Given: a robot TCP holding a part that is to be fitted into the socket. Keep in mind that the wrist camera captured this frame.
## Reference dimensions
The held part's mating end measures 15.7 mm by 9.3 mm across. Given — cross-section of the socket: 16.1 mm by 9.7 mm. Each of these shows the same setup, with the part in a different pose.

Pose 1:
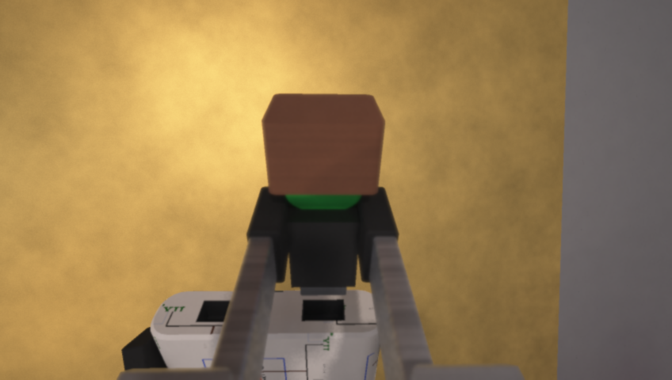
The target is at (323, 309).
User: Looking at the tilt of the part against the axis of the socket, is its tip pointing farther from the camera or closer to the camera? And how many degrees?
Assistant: 0.0°

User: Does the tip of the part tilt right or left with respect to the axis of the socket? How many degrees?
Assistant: 0.0°

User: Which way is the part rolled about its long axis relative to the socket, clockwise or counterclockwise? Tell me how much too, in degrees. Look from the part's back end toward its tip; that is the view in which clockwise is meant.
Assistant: 0.0°

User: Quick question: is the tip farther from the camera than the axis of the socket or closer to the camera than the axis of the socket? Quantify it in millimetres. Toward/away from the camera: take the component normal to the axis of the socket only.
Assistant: 0.0 mm
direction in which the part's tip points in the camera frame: [-0.02, 0.85, 0.53]

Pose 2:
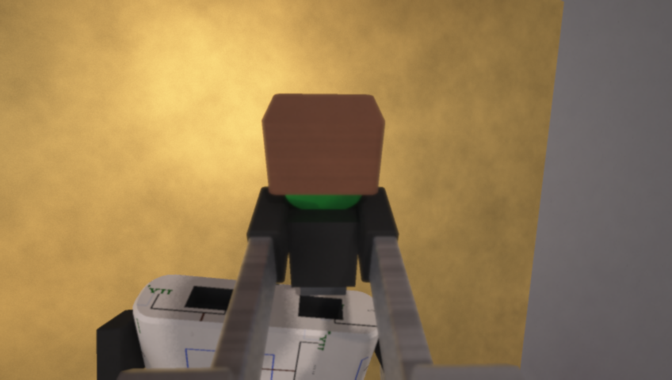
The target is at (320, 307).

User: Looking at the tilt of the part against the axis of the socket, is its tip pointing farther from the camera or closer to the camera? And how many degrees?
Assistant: farther, 3.2°

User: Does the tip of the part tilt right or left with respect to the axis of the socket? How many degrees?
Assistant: right, 7.6°

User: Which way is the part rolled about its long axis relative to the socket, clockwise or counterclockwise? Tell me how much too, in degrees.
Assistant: 0.0°

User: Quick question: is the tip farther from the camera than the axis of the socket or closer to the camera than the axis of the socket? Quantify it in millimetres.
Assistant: farther, 2.6 mm
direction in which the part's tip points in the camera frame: [-0.02, 0.85, 0.53]

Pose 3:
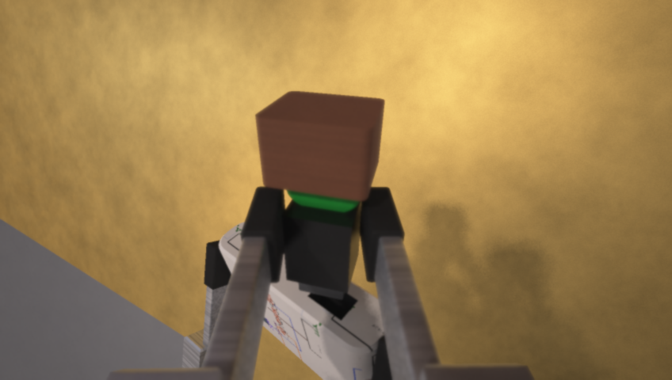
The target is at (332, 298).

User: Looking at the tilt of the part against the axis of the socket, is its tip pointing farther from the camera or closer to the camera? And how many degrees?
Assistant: closer, 5.8°

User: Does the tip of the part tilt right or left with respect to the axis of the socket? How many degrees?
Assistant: left, 7.7°

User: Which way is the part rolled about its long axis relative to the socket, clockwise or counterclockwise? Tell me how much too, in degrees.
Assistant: counterclockwise, 26.0°

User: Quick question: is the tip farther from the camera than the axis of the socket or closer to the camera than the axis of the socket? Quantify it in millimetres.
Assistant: farther, 2.5 mm
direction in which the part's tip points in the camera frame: [-0.02, 0.85, 0.53]

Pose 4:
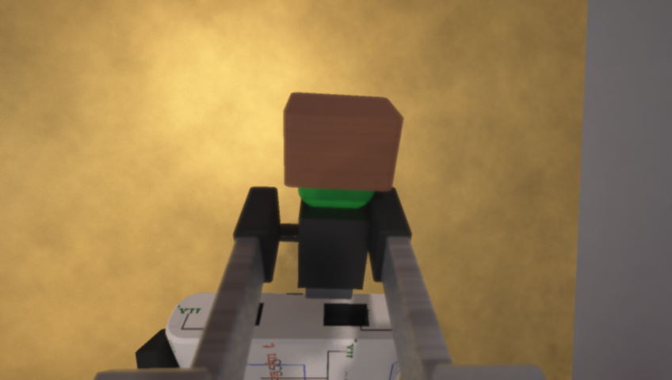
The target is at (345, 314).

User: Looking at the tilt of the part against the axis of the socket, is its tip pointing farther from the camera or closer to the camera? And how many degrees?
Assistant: closer, 4.0°

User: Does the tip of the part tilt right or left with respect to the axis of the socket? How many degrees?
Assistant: left, 2.3°

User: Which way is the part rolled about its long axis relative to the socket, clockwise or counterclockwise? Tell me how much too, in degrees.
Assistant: counterclockwise, 1.1°

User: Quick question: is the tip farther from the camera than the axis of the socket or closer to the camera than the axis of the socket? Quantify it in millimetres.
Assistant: farther, 2.8 mm
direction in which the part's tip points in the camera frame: [-0.06, 0.88, 0.47]

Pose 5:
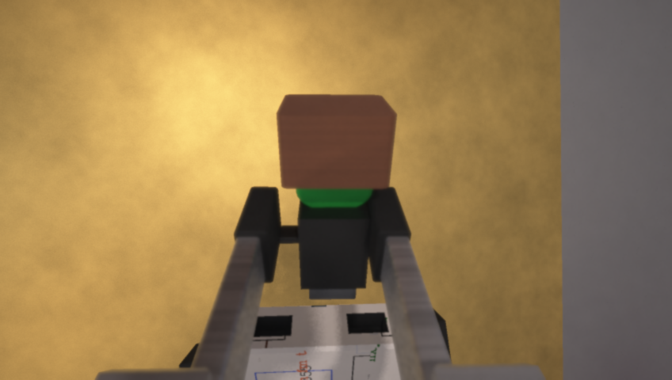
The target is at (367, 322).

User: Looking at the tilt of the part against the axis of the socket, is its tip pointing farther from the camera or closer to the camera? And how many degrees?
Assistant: closer, 2.1°

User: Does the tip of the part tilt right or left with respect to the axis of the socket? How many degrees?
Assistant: right, 0.3°

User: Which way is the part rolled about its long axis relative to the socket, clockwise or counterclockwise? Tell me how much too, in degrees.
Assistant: clockwise, 1.0°

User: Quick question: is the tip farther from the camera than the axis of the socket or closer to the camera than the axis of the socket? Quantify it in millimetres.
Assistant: closer, 6.9 mm
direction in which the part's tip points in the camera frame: [-0.01, 0.88, 0.47]

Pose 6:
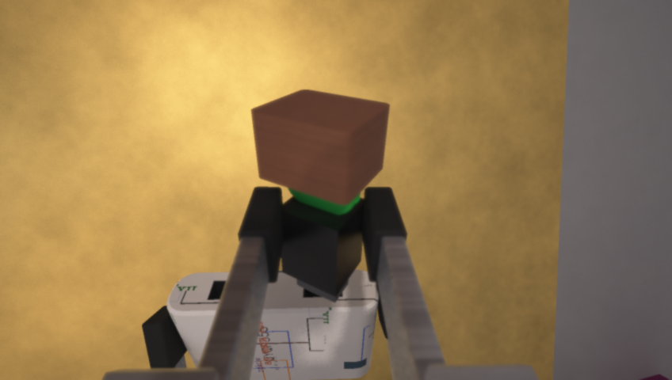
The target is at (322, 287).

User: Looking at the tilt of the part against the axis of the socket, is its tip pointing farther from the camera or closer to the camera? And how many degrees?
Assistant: closer, 2.6°

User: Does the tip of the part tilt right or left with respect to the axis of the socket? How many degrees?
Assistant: left, 1.4°

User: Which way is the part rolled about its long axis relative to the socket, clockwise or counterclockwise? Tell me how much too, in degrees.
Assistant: clockwise, 30.9°

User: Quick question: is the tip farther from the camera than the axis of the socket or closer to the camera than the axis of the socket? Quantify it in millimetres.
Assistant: closer, 11.7 mm
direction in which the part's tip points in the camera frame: [-0.02, 0.85, 0.53]

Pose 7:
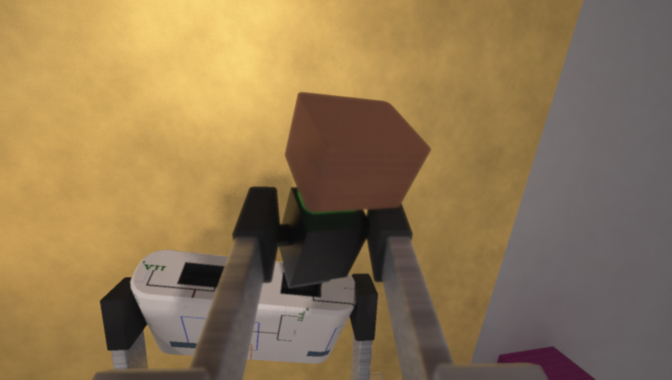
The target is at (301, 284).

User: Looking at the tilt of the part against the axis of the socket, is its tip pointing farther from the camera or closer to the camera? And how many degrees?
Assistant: closer, 3.8°

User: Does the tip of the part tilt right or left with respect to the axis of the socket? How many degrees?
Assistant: left, 3.9°

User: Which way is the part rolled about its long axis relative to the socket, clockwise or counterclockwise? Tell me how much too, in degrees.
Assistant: counterclockwise, 19.1°

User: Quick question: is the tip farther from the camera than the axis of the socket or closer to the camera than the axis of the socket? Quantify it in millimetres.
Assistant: closer, 3.3 mm
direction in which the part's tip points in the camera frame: [-0.27, 0.73, 0.62]

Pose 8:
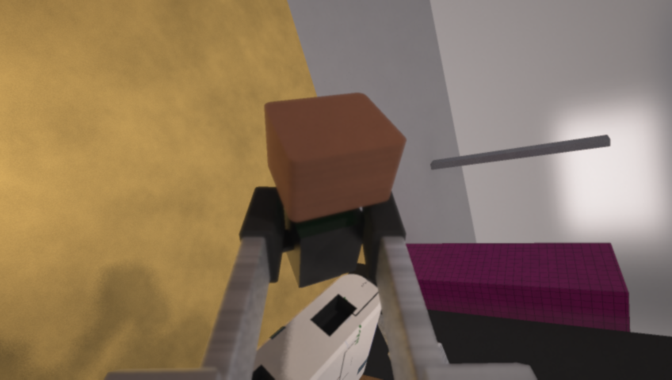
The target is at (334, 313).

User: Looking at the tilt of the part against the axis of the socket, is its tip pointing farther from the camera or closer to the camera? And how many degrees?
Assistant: farther, 8.5°

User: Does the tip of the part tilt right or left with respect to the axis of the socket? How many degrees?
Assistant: left, 1.2°

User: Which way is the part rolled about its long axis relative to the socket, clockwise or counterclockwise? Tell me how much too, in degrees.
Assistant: clockwise, 26.0°

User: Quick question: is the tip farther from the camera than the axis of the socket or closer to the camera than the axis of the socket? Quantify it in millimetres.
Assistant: farther, 8.5 mm
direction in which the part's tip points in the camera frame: [-0.09, 0.72, 0.69]
